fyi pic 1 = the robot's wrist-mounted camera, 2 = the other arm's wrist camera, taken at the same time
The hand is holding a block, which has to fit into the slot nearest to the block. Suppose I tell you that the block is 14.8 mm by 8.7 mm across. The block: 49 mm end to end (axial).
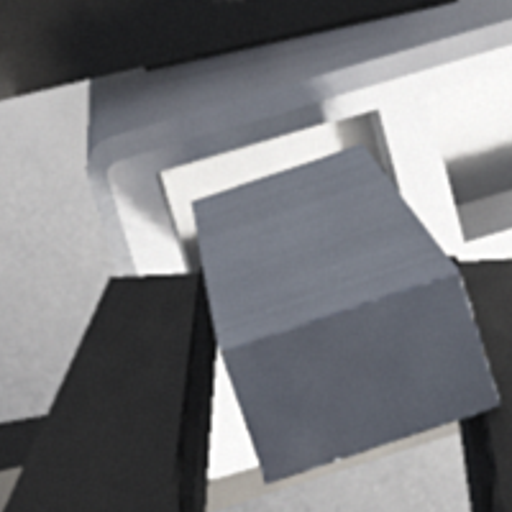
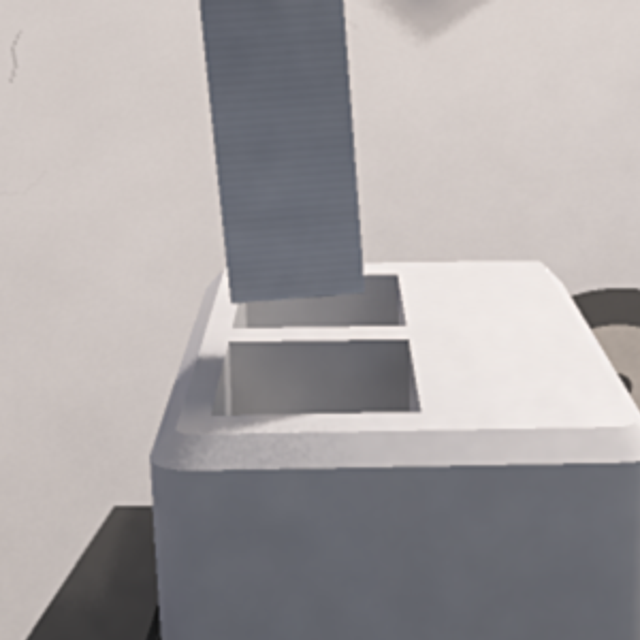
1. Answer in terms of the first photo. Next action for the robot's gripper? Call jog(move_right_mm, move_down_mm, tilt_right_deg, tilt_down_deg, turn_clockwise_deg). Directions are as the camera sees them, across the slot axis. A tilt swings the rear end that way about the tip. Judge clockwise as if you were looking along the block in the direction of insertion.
jog(0.3, 1.3, 0, 3, 2)
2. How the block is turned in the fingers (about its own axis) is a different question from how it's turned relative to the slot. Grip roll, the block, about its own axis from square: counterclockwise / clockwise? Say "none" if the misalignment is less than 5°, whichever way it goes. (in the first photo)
counterclockwise
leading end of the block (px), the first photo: (292, 221)
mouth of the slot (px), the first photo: (288, 215)
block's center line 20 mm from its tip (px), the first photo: (315, 274)
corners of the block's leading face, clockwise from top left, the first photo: (190, 200), (361, 143), (393, 241), (224, 298)
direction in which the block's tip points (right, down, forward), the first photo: [-0.08, -0.26, 0.96]
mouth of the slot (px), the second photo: (317, 374)
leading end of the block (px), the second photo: (296, 276)
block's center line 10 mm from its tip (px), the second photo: (282, 127)
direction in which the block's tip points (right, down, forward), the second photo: [0.06, 0.93, 0.37]
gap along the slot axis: 7 mm
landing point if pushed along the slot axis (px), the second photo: (299, 374)
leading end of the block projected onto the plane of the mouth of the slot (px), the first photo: (285, 201)
